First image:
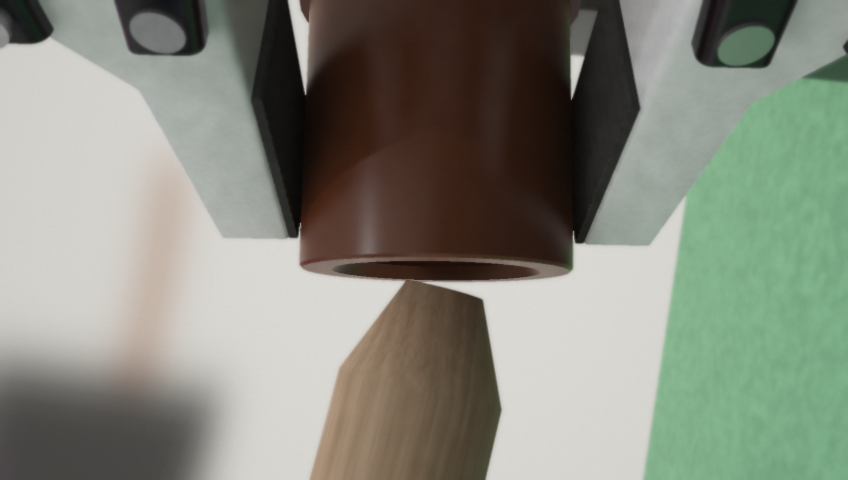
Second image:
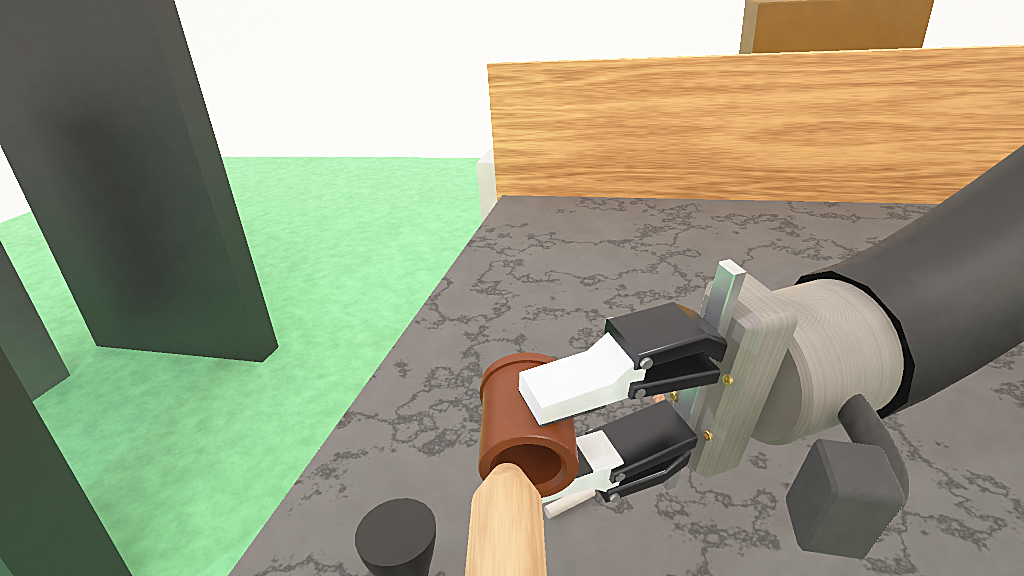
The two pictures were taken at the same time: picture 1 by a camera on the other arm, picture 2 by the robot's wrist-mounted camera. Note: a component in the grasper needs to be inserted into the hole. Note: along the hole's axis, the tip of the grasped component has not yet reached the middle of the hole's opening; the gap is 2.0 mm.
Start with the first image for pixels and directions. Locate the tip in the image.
x=444, y=290

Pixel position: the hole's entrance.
x=435, y=272

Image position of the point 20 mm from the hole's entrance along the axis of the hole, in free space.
x=433, y=418

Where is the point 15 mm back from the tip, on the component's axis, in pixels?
x=419, y=388

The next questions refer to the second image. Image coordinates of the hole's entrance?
x=528, y=469

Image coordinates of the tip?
x=507, y=476

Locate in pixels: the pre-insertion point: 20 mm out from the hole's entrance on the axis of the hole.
x=529, y=517

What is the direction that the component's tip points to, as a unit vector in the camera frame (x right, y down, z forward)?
[0.00, -0.38, 0.93]

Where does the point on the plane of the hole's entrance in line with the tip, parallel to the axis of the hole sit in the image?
x=507, y=471

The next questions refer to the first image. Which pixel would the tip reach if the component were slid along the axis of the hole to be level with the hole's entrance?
x=444, y=276

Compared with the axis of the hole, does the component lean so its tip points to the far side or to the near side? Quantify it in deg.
0°

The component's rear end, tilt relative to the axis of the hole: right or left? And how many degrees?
13° left

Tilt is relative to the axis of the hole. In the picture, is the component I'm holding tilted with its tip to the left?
No

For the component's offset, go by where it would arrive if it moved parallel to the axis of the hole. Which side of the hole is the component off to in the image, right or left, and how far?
Right, 1.3 mm

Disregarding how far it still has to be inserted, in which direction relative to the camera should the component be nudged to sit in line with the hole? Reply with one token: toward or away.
toward

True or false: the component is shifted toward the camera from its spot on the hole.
False

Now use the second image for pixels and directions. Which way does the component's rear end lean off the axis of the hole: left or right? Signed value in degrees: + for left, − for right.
0

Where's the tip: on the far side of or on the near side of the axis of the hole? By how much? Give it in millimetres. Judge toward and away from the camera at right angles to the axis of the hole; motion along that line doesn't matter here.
1.2 mm to the far side

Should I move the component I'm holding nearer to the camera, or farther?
I should move it nearer.
